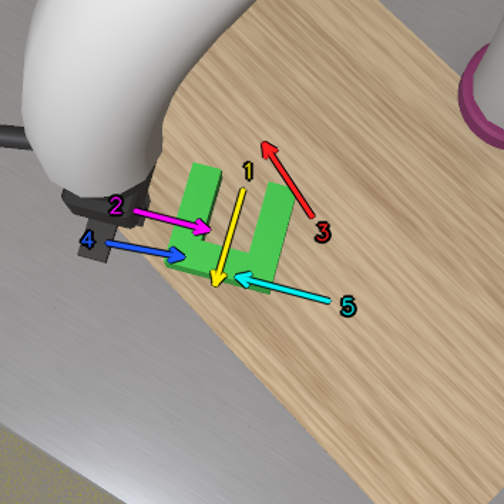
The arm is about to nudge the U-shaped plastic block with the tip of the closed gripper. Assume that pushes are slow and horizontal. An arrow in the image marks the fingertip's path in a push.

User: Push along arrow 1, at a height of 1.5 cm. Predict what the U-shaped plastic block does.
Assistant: It slides along with almost no turn.
